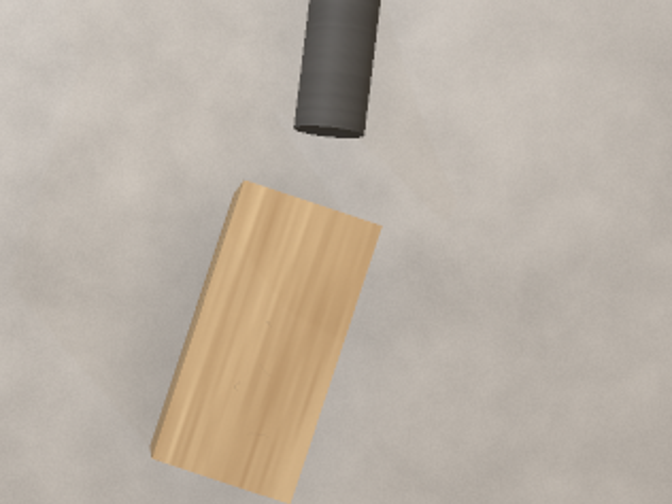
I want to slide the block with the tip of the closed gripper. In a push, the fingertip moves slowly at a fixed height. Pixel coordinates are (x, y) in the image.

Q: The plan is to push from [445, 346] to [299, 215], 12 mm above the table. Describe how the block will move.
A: It slides, and turns counterclockwise by about 35° (seen from above).
